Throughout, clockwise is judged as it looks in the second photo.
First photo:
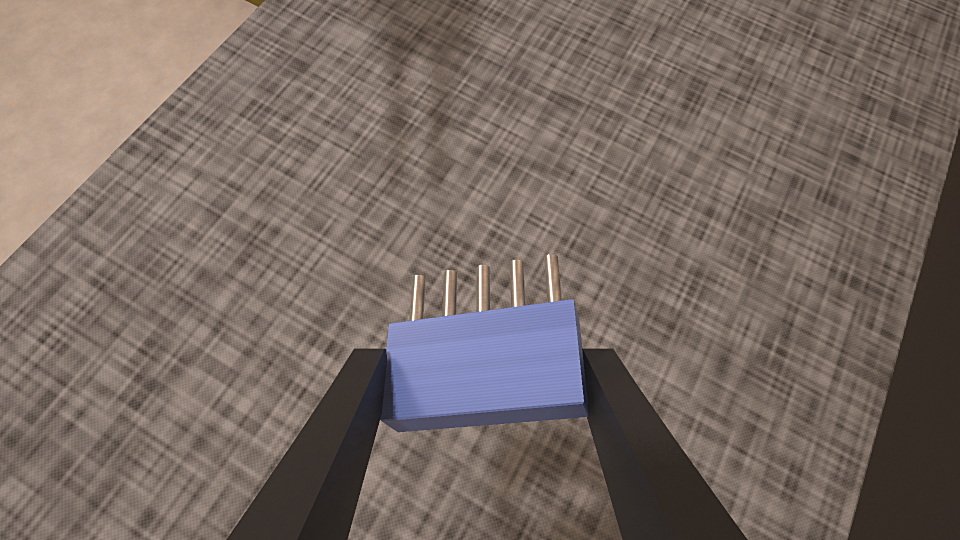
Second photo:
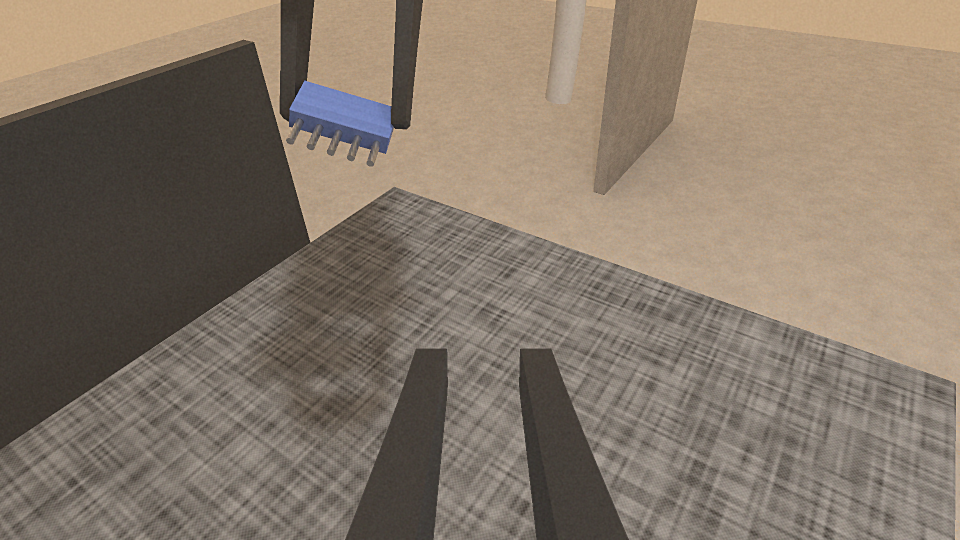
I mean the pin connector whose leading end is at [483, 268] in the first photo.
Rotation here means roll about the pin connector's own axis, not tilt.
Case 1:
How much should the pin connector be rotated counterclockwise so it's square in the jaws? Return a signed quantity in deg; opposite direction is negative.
+16.1
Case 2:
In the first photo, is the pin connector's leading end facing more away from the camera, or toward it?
away
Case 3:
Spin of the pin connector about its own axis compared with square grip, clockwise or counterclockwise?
clockwise
